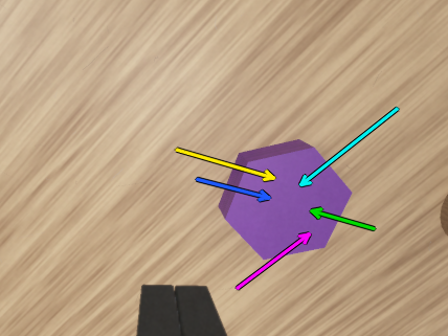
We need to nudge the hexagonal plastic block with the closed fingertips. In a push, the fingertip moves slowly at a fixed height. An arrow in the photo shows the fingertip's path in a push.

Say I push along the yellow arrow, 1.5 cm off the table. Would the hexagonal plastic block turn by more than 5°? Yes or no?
Yes
